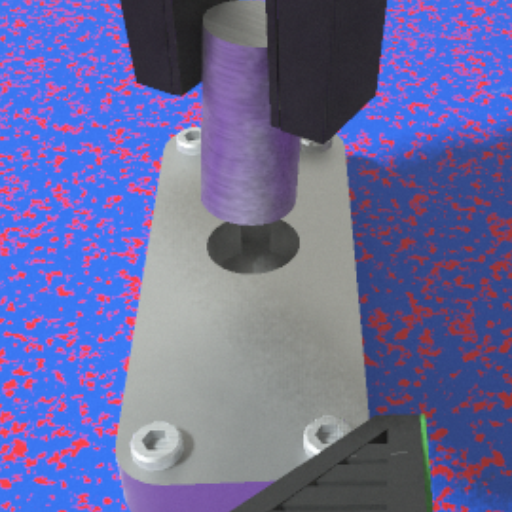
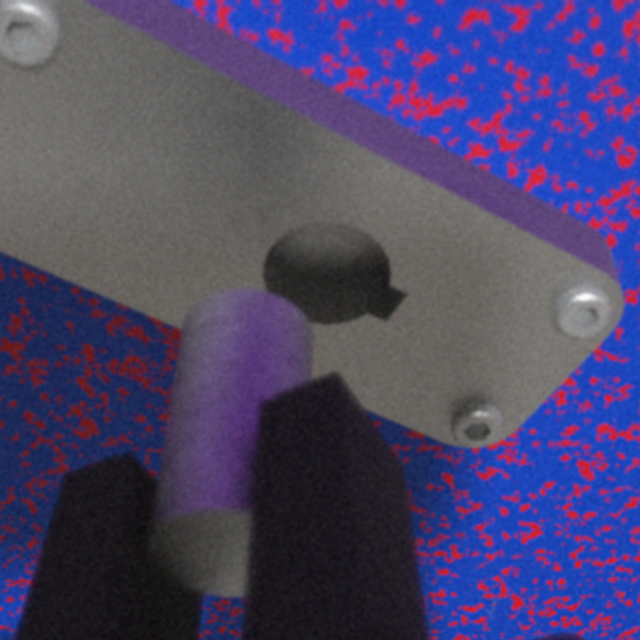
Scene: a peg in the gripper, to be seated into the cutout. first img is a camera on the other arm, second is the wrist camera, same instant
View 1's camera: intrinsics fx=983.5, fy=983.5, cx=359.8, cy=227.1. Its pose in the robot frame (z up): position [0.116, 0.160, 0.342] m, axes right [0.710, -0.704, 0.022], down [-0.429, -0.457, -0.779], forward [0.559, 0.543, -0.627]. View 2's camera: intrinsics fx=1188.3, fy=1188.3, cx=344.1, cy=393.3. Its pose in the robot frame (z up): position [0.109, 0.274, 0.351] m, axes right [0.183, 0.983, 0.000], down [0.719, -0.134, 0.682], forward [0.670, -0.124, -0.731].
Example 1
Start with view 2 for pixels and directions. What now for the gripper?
Tilt the peg's tail end 5.0 degrees toward the camera, pivoting on its leading end. Turn it 32.3 degrees counterclockwise, as seen from its tail end. Shift the peg 8.3 mm right and 3.8 mm away from the camera. Then slide it straight in.
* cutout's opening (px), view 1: [253, 243]
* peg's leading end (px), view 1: [248, 196]
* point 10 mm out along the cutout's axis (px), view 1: [250, 194]
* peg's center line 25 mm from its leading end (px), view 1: [255, 38]
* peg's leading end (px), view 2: [248, 336]
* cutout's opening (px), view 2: [327, 275]
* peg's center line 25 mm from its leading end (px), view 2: [227, 534]
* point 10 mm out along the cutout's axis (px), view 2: [326, 330]
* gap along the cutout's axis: 16.4 mm
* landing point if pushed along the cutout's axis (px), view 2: [256, 244]
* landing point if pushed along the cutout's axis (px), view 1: [253, 281]
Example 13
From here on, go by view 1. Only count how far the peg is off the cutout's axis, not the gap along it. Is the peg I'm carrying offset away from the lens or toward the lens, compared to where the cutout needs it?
It's offset toward the lens.
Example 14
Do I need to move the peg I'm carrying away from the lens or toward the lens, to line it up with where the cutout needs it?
I need to move it away from the lens.
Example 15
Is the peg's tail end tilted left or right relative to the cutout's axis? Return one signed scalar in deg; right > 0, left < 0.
4.9
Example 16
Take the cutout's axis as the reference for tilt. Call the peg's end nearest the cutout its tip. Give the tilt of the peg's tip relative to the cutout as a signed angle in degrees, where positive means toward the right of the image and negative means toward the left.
-4.9°
